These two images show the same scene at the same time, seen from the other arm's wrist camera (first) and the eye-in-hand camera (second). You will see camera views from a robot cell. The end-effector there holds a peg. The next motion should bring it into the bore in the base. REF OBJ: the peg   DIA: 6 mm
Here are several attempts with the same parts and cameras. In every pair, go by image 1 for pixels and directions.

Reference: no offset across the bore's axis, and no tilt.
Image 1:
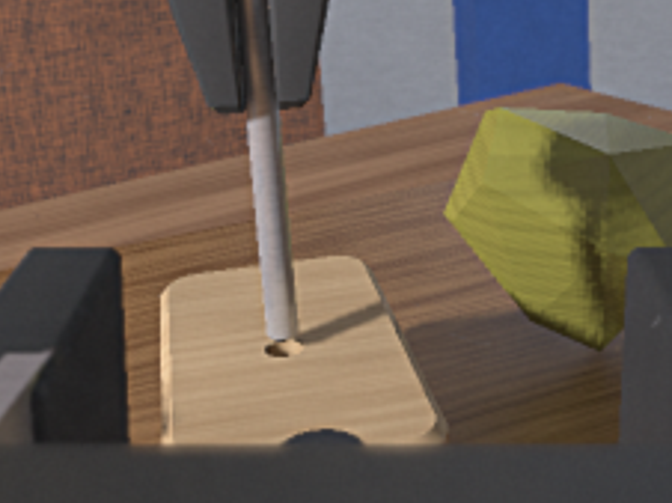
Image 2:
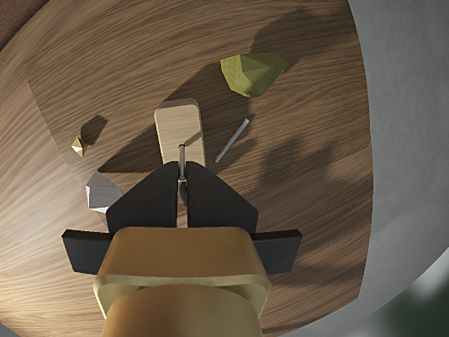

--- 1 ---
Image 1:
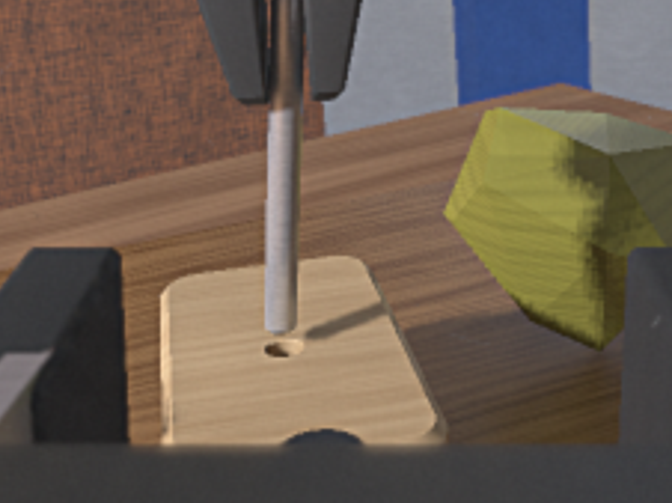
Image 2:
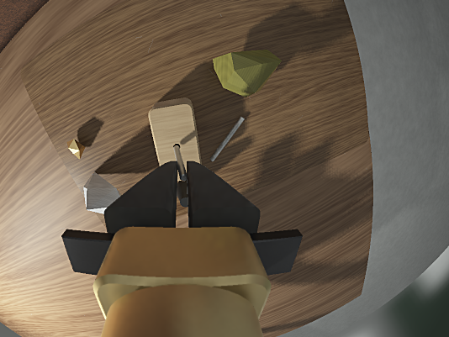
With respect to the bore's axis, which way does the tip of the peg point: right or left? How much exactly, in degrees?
6° left
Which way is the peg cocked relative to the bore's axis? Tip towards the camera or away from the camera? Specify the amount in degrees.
1° away
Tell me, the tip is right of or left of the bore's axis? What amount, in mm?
0.5 mm left
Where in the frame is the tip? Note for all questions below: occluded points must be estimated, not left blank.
[280, 330]
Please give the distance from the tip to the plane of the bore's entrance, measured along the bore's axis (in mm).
3.6

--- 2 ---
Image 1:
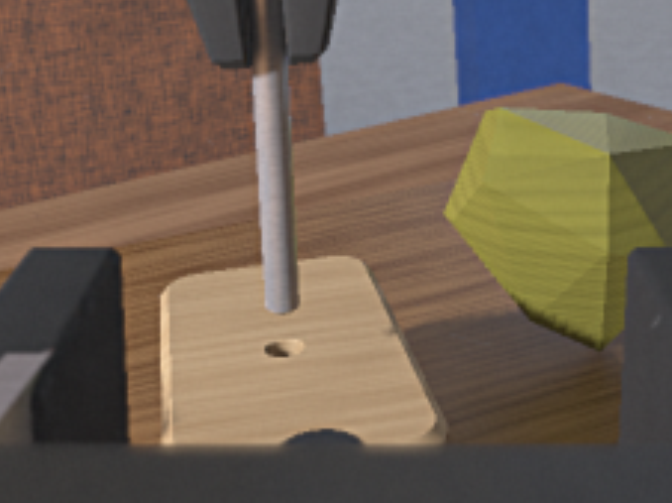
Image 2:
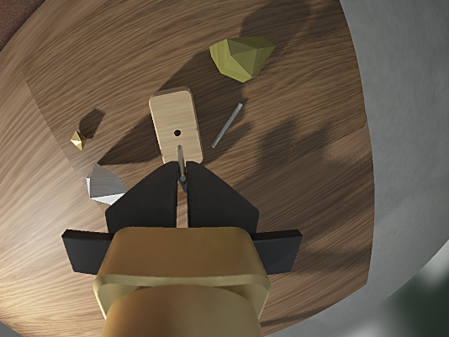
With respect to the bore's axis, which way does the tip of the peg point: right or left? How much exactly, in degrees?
2° left
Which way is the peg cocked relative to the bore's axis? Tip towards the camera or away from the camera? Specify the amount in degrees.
1° away
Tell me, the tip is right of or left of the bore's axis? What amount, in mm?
0.4 mm right
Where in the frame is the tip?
[282, 309]
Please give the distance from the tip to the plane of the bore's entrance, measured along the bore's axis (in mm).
12.7

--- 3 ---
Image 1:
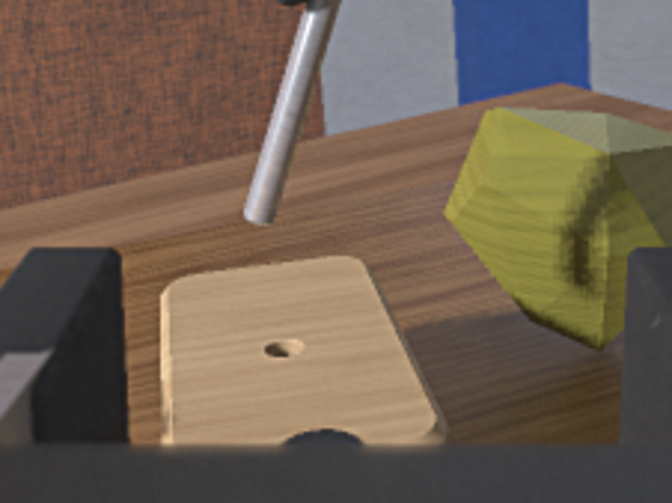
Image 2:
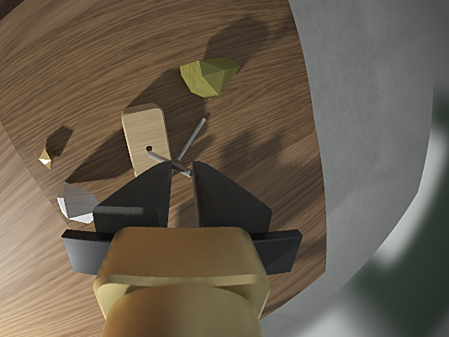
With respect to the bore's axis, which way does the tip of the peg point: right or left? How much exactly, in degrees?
21° left
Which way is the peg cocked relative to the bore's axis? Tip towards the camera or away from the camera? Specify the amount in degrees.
1° towards
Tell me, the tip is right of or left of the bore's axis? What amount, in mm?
2.8 mm left
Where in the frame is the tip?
[257, 221]
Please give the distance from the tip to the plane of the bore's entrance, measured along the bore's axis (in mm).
24.1

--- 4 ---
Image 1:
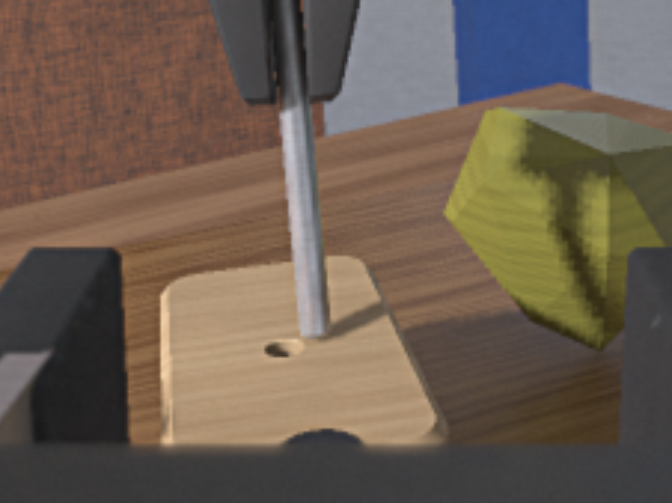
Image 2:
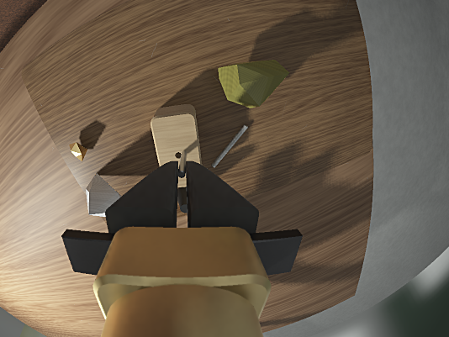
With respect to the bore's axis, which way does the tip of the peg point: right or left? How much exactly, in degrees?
0°
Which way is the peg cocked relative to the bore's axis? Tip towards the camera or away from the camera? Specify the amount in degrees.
11° towards
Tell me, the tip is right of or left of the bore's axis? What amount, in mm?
6.2 mm right
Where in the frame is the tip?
[316, 336]
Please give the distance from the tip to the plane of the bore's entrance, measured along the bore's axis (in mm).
0.6
